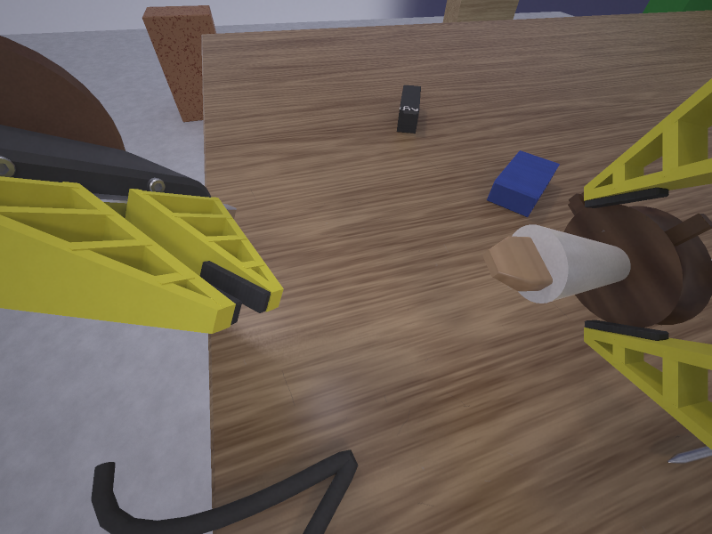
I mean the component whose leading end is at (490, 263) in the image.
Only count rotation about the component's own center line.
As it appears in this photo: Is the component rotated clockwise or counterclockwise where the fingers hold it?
Counterclockwise
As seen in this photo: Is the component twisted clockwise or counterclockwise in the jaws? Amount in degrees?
Counterclockwise, 30.5°
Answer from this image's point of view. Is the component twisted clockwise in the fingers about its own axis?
No
